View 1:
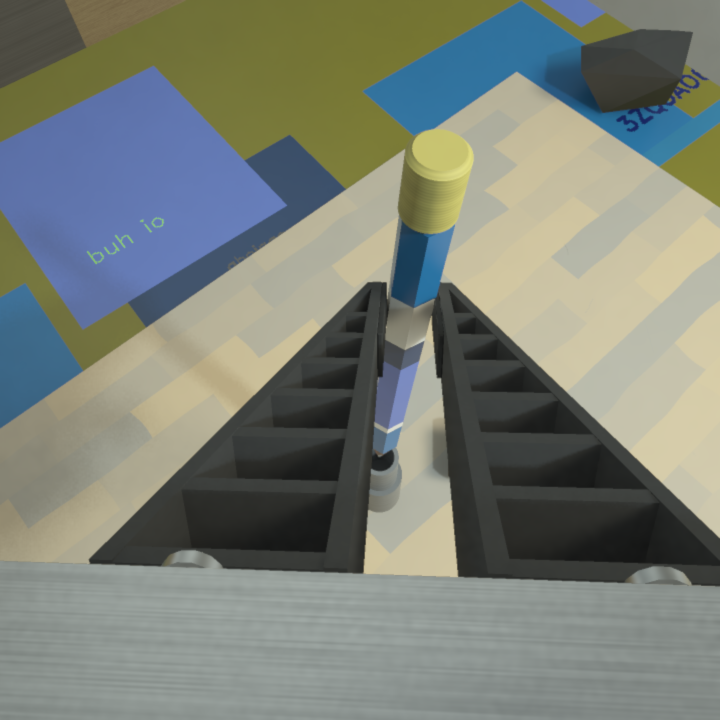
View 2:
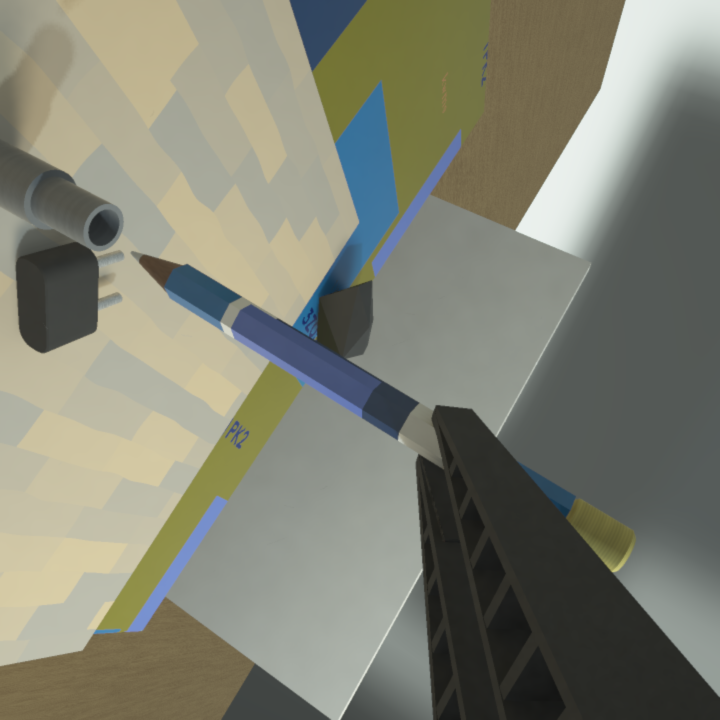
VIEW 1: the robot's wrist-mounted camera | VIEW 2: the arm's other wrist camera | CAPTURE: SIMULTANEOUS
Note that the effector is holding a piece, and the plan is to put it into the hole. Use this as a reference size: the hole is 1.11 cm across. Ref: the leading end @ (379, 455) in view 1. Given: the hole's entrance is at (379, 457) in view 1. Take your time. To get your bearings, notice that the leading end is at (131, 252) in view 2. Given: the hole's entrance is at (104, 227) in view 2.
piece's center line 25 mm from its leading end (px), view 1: (384, 429)
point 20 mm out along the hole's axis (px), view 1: (380, 438)
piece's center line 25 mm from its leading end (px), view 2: (202, 295)
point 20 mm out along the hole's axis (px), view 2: (156, 255)
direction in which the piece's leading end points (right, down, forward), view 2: [-0.83, -0.49, 0.26]
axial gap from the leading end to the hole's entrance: 15.2 mm
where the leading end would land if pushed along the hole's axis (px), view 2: (91, 231)
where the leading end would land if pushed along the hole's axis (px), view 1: (379, 468)
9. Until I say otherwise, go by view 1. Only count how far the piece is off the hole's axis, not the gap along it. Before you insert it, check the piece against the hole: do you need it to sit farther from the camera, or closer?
Farther
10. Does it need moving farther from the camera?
Yes.
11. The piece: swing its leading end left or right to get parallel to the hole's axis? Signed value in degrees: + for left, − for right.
-3
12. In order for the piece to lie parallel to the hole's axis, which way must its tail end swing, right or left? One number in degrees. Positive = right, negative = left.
-3
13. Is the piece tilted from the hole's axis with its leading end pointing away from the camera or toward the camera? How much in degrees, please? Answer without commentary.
0°
